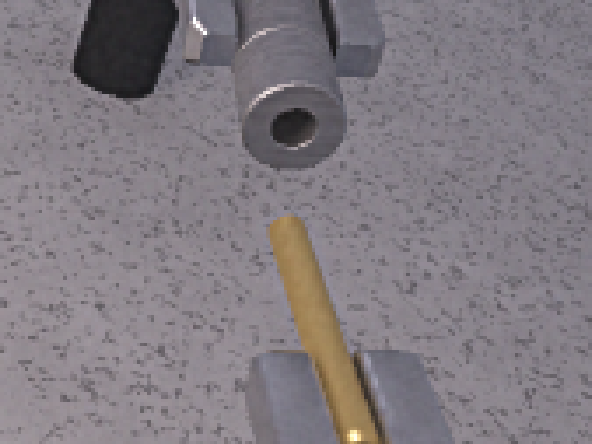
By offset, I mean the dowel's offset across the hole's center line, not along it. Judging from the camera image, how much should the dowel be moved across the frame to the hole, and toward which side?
3 mm toward the right
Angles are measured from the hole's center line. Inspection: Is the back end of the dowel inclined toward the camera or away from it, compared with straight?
The back end is inclined 2° away from the camera.
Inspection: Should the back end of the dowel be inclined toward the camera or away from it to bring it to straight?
The back end should be inclined 2° toward the camera.
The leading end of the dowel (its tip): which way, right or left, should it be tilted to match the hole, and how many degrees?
Right, 5°
